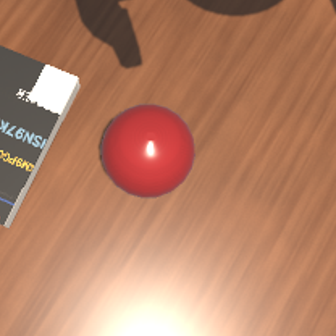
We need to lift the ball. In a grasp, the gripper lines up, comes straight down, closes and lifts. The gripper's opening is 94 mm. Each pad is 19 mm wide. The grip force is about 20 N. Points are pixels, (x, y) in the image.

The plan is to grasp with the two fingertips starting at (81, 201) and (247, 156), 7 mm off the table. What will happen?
It's held firmly, and lifts cleanly.
